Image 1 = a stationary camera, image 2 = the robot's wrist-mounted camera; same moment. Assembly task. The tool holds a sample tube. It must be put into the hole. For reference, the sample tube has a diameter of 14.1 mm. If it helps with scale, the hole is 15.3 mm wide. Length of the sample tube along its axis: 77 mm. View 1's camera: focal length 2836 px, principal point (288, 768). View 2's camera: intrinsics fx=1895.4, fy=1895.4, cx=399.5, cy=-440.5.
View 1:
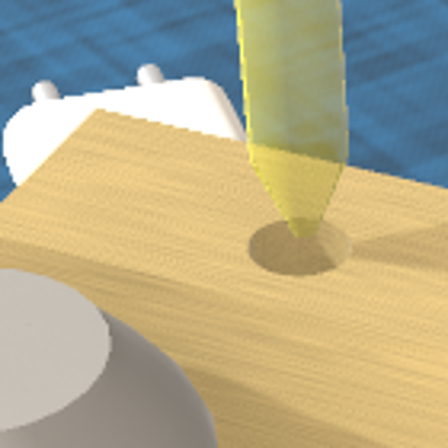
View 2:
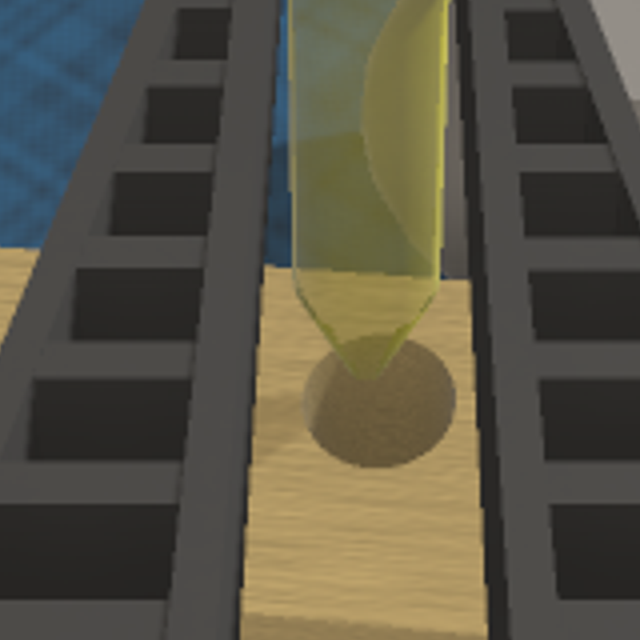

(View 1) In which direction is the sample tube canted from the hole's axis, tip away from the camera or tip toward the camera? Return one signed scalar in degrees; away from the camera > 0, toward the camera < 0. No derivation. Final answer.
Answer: 1
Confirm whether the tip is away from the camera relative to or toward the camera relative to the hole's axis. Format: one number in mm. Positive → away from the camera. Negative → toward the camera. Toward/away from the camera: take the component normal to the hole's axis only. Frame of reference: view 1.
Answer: -1.4
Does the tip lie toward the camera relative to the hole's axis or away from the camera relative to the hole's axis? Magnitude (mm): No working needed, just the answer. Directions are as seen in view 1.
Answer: Toward, 1.4 mm
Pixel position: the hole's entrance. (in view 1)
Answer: (299, 246)
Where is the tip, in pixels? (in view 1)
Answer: (305, 230)
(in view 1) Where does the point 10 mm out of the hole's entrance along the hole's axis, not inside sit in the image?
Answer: (298, 186)
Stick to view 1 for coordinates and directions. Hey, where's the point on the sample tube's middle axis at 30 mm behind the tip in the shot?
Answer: (290, 43)
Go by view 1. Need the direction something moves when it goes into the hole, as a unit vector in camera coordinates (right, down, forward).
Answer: [0.02, 0.73, 0.69]
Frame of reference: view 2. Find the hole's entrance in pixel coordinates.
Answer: (379, 399)
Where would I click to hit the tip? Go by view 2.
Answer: (365, 365)
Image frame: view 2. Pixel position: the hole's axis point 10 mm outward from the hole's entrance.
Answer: (375, 330)
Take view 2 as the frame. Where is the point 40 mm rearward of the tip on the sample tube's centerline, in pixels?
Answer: (368, 53)
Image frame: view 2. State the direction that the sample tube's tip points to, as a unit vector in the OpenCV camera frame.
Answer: [-0.01, 0.89, 0.46]
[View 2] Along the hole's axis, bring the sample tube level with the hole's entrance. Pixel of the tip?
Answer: (367, 390)
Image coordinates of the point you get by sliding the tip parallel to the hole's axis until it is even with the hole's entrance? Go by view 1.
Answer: (305, 251)
